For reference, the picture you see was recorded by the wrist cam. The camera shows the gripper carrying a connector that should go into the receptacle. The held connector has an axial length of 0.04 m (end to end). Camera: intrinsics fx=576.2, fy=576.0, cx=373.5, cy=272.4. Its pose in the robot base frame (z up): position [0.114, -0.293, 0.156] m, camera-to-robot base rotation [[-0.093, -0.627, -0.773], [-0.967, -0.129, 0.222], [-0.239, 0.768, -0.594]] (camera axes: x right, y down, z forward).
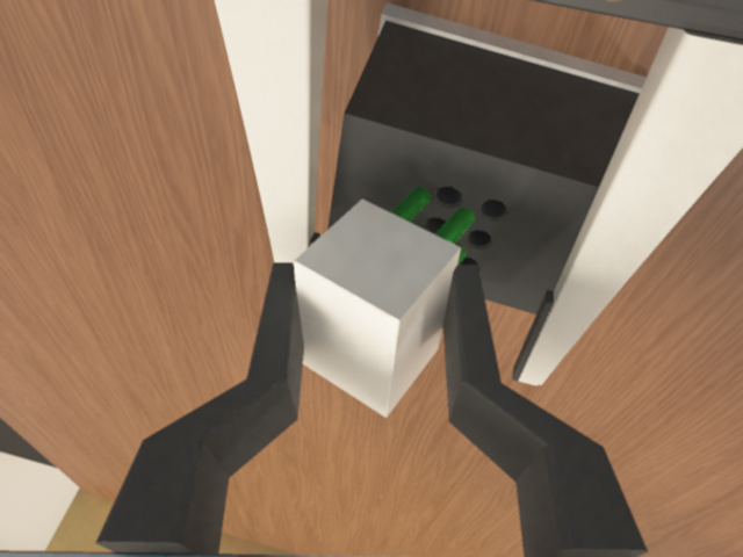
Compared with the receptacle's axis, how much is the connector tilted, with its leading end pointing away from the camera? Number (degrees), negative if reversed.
4.3
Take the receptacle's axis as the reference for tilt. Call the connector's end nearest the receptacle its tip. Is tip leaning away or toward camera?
away
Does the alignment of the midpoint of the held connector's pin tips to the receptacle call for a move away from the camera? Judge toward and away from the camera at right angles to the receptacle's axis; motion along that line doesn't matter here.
yes
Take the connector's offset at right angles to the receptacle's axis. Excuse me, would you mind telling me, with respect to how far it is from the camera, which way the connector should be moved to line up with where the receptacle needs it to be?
Farther from the camera
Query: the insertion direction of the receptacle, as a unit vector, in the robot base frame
[0.00, 0.00, -1.00]
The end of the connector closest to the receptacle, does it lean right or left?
It leans right.
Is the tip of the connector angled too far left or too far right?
Too far right
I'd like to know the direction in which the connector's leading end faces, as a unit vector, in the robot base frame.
[-0.12, -0.35, -0.93]
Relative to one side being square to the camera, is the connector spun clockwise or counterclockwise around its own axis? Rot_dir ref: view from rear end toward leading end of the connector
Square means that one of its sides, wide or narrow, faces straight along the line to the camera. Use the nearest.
counterclockwise
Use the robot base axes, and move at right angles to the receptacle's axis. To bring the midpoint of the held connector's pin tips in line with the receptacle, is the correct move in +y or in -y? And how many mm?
-y, 3.9 mm
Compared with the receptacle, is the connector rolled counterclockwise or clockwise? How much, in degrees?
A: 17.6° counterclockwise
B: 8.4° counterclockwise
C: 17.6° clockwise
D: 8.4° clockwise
B
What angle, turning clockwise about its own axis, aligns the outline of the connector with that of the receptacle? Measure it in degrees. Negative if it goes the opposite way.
8.4
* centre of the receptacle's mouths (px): (457, 233)
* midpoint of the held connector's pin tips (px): (437, 240)
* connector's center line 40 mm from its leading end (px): (343, 345)
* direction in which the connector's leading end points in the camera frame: [0.57, -0.60, 0.57]
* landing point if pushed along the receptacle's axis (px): (443, 214)
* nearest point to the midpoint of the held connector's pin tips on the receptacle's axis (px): (452, 259)
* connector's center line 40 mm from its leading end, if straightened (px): (404, 378)
